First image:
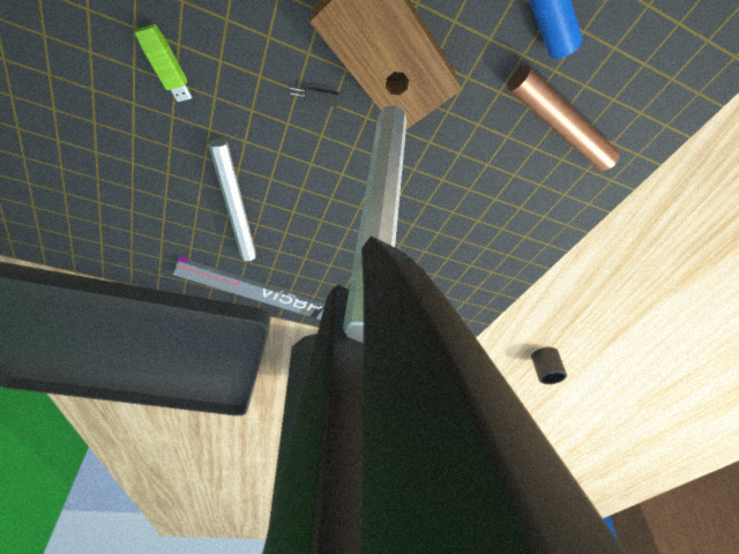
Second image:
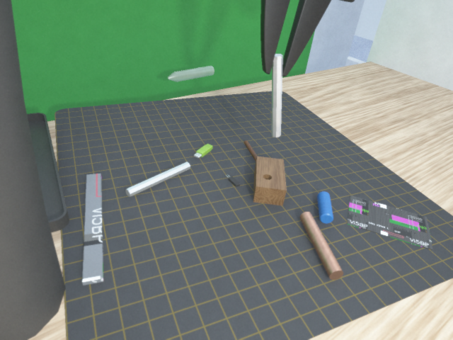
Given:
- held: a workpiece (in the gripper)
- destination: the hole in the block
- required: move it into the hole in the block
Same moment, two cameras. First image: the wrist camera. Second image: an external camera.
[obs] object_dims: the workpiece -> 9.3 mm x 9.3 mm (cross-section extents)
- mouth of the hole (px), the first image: (397,83)
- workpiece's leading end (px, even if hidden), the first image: (392,117)
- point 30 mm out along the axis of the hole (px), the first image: (402,116)
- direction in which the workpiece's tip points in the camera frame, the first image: [0.12, -0.80, 0.59]
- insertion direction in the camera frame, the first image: [-0.01, -0.74, 0.67]
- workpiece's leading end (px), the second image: (276,135)
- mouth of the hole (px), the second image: (267,176)
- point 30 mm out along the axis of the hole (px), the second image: (271,154)
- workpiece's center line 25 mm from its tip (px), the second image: (276,114)
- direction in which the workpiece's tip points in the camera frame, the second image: [0.07, 0.82, 0.56]
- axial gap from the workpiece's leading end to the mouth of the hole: 48.6 mm
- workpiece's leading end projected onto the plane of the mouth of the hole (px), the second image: (268,171)
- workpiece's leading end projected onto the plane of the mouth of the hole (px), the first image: (386,61)
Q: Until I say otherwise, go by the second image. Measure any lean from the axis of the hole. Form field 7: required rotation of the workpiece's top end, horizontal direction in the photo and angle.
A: Right, 9°
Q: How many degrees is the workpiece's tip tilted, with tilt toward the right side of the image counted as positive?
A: 9°
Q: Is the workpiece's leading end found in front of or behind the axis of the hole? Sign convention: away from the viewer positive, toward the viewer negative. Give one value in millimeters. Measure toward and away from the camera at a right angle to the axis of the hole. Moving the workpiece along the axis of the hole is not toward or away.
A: 10.5
